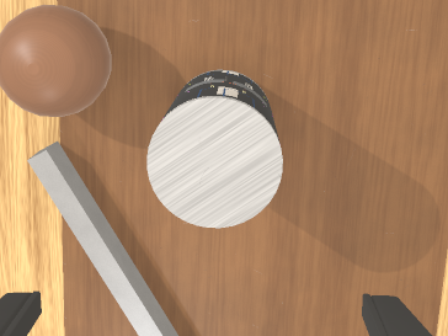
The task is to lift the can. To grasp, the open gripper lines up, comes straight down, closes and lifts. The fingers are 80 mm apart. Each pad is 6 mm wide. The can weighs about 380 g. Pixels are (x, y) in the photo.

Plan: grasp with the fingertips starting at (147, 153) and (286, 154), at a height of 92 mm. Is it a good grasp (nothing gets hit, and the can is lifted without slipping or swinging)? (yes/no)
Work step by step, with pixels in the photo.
Way in: clear.
The fingers overlap it by 18 mm from their tips.
Width at the pads: 73 mm
Once gripped, the pads press on it head-on.
Weight: about 380 g
Center of mass: (218, 138), 1 mm horizontally from the middle of where it's gripped
The pads can hold that.
Answer: yes
